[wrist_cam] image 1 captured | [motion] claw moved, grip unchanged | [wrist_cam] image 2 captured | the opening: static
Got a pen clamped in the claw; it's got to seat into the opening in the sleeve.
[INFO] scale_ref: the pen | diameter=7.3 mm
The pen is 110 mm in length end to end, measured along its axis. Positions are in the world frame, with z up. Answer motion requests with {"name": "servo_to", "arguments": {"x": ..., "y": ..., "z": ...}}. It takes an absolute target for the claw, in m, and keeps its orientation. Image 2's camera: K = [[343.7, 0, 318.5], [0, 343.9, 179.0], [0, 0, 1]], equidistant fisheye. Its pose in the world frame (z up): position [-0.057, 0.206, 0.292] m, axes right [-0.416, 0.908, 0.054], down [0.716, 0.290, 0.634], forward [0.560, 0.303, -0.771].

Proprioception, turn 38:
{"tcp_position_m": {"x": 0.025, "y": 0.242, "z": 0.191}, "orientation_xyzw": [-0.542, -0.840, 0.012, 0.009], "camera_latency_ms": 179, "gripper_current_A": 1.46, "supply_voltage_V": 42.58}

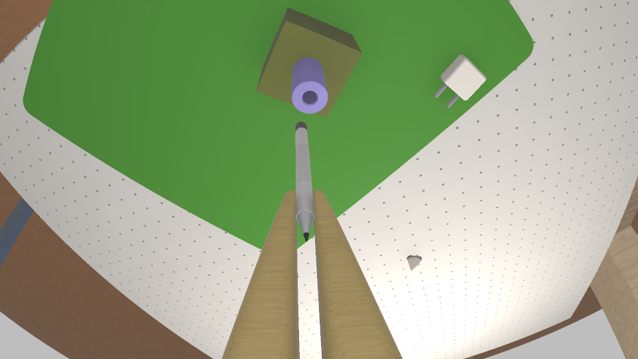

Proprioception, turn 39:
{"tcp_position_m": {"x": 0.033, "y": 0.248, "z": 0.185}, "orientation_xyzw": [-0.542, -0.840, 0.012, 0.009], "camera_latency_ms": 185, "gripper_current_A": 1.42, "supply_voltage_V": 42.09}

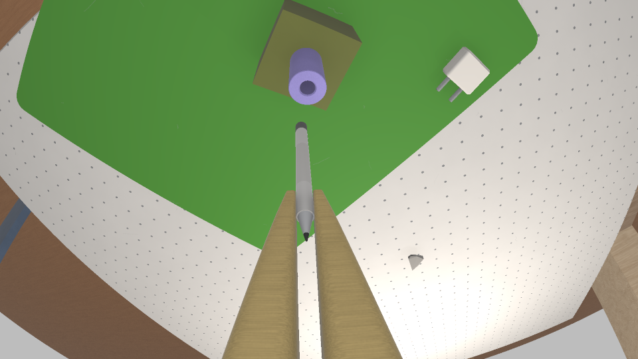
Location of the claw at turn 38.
{"x": 0.025, "y": 0.242, "z": 0.191}
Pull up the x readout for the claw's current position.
0.033 m
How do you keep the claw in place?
{"name": "servo_to", "arguments": {"x": 0.033, "y": 0.248, "z": 0.185}}
